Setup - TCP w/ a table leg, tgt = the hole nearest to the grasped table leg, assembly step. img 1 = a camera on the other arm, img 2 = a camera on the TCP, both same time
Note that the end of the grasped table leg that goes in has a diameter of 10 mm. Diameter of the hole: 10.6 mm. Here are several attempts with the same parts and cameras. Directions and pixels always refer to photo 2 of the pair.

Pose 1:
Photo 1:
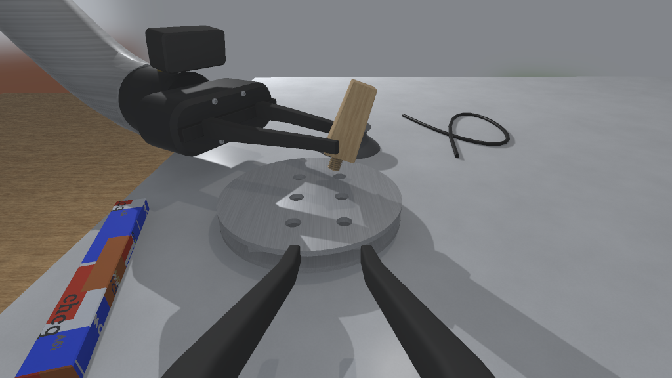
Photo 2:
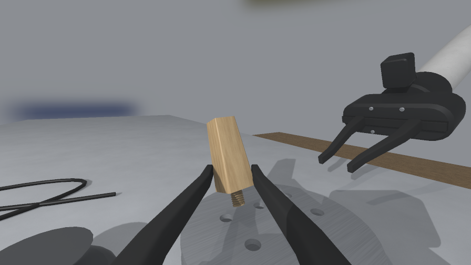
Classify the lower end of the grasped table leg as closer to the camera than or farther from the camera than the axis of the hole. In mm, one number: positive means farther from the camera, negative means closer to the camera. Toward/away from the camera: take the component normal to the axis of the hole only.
-0.2
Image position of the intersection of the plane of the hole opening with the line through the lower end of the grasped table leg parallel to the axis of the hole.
(239, 217)
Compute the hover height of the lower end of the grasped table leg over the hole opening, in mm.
11.0 mm

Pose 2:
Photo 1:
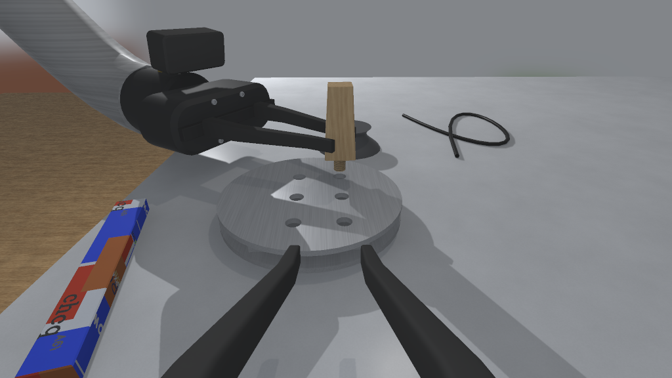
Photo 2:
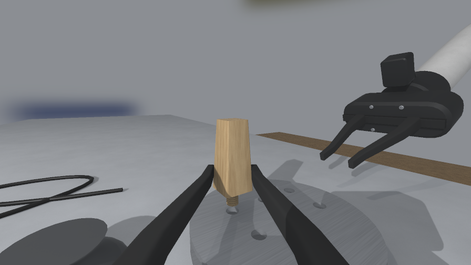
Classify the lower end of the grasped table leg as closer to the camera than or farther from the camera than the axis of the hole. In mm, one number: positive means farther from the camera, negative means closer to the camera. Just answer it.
0.0
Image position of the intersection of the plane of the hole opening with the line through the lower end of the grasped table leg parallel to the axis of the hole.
(232, 210)
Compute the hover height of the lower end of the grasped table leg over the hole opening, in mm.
6.4 mm

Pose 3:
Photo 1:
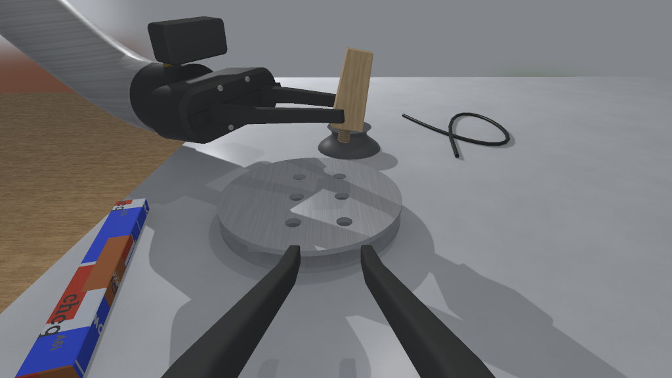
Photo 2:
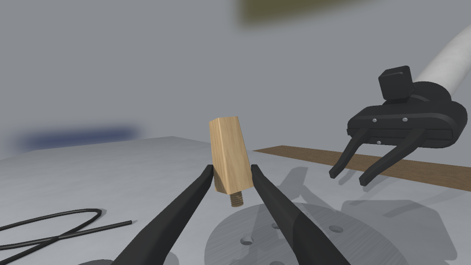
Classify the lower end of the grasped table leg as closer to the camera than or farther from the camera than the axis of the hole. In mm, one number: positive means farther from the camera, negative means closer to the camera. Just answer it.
0.1
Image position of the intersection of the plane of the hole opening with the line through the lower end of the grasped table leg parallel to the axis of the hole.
(240, 241)
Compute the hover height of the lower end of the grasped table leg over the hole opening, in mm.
29.4 mm

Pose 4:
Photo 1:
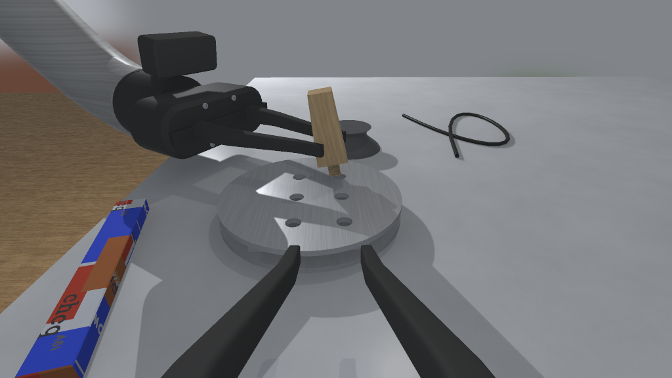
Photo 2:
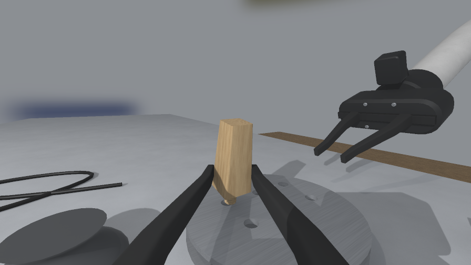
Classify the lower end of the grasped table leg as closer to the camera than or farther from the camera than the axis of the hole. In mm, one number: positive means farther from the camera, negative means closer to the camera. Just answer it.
-2.9
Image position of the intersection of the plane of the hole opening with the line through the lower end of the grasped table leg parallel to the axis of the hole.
(230, 204)
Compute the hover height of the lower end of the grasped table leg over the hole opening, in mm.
2.6 mm

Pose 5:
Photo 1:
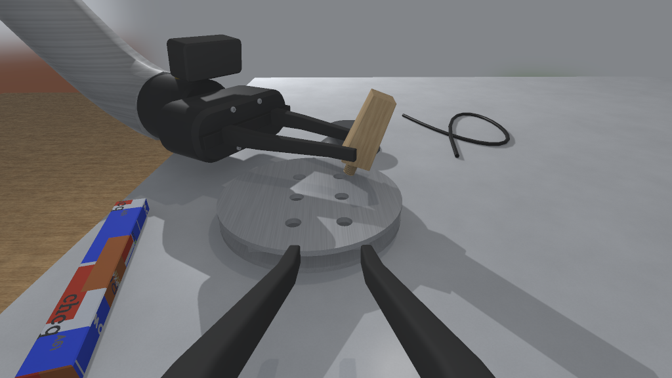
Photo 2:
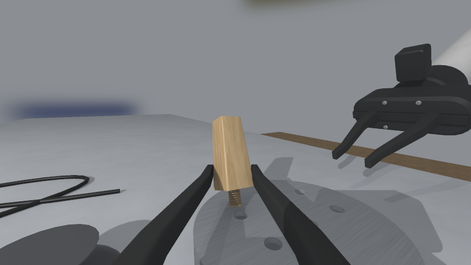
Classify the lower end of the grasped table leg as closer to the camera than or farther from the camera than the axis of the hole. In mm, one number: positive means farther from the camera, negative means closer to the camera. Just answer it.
6.5
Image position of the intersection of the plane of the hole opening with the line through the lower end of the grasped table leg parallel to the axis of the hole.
(235, 210)
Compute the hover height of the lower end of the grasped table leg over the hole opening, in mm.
3.6 mm
